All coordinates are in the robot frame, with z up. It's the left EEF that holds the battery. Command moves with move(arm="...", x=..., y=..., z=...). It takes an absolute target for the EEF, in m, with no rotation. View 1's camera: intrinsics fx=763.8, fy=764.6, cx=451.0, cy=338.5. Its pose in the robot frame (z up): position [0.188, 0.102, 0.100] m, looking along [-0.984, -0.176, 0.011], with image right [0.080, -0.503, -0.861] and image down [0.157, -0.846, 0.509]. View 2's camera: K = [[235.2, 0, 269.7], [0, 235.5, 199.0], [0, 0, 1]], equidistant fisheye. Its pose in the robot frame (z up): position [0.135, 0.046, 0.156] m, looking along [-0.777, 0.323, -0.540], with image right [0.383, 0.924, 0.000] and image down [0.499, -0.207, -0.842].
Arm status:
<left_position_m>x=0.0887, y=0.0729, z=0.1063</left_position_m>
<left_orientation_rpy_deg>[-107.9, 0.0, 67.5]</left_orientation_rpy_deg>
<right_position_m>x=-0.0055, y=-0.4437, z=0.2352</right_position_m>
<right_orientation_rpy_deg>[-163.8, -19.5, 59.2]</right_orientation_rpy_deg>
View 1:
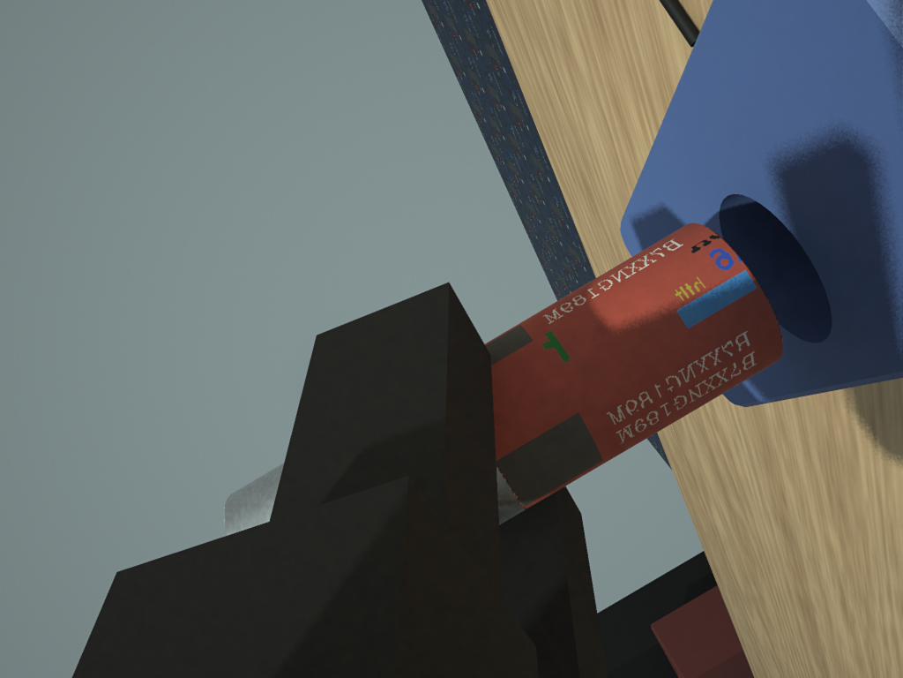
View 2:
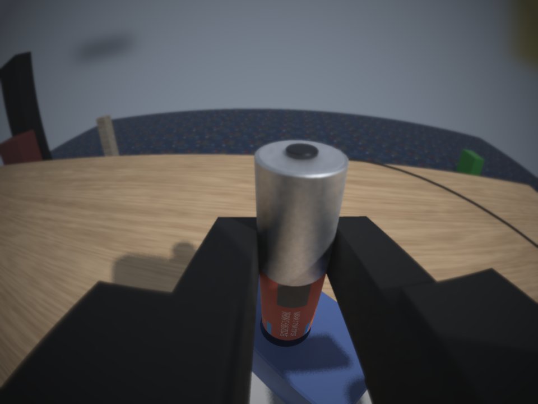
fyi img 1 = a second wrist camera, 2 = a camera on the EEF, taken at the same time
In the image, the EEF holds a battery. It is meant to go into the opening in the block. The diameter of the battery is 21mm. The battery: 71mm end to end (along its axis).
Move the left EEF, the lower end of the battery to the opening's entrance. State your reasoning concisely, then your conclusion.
Now at x=0.0887, y=0.0729, z=0.1063
Move by x=-0.0004, y=-0.0002, z=-0.0060
x: 0.0887 - 0.0004 = 0.0883
y: 0.0729 - 0.0002 = 0.0727
z: 0.1063 - 0.0060 = 0.1003
Answer: move(arm="left", x=0.0883, y=0.0727, z=0.1003)

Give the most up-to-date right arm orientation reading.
[-163.8, -19.5, 59.2]
